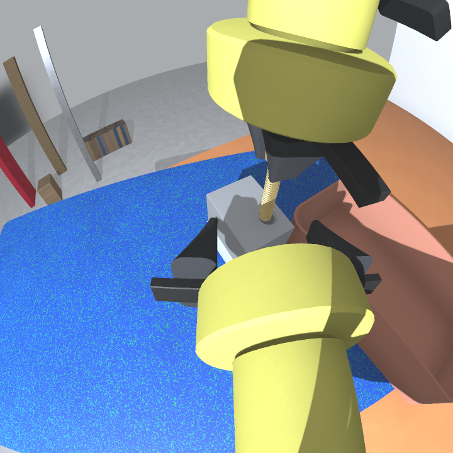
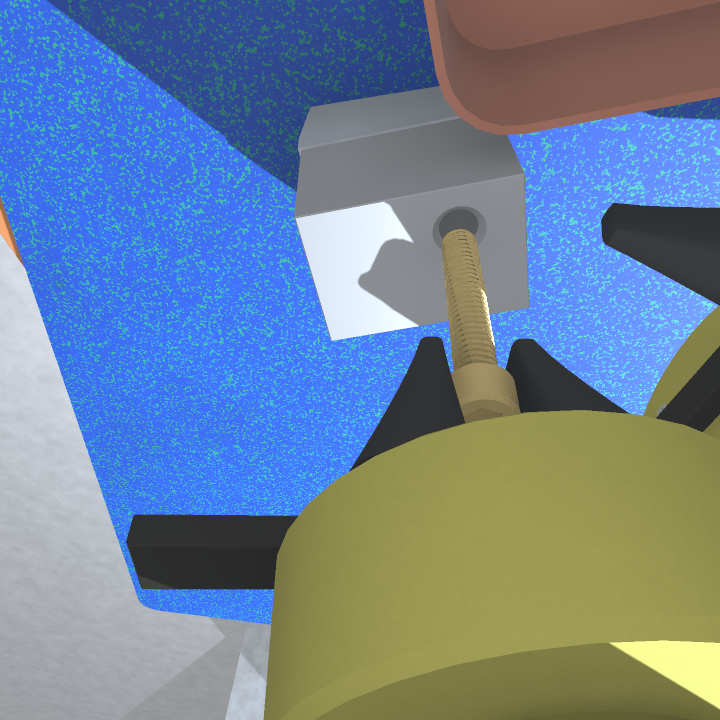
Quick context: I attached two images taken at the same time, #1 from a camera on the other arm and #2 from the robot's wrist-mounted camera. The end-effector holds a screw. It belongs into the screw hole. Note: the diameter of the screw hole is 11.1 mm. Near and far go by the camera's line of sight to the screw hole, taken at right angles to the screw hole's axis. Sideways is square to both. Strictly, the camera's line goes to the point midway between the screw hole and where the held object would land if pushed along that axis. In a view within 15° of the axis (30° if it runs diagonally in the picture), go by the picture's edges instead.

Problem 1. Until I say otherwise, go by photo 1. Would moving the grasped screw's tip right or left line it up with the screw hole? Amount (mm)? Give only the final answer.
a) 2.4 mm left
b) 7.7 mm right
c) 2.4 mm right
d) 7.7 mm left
c
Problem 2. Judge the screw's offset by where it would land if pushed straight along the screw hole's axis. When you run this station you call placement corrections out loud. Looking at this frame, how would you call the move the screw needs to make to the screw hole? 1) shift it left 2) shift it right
2
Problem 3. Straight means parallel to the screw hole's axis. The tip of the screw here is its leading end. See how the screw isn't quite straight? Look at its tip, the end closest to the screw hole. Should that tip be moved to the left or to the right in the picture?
Left
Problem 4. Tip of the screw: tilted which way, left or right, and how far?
2° to the right
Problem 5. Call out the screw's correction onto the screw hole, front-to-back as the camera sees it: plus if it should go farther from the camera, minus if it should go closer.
+1.9 mm
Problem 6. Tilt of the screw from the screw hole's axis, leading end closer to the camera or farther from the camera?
closer
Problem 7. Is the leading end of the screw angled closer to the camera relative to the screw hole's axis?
yes
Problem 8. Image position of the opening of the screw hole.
[268, 216]
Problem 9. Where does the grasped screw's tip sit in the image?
[264, 216]
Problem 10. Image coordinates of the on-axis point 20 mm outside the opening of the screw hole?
[273, 201]
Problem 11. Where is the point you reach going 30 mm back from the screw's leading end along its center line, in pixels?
[270, 190]
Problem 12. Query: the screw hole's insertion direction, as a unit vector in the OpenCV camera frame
[-0.03, 0.51, 0.86]
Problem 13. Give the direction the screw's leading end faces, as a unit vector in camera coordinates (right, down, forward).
[0.00, 0.55, 0.83]
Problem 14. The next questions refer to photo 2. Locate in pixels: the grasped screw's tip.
[458, 243]
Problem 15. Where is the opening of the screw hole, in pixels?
[459, 230]
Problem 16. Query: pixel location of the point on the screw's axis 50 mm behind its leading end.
[474, 363]
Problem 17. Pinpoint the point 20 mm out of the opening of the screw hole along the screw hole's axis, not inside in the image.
[469, 271]
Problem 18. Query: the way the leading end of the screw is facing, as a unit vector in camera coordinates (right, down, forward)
[0.04, -0.67, 0.74]
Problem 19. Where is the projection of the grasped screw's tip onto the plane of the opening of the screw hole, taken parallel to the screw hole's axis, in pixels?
[458, 240]
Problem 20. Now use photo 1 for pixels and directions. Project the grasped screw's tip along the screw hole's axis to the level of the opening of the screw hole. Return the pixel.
[264, 217]
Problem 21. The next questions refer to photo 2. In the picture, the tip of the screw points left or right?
right
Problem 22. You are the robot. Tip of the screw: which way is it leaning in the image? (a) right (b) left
a
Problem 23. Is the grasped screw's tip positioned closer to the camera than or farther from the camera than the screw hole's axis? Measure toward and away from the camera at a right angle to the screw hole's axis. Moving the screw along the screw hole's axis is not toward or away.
farther
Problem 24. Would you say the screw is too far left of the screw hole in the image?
Yes
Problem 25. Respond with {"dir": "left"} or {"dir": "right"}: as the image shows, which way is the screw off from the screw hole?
{"dir": "left"}
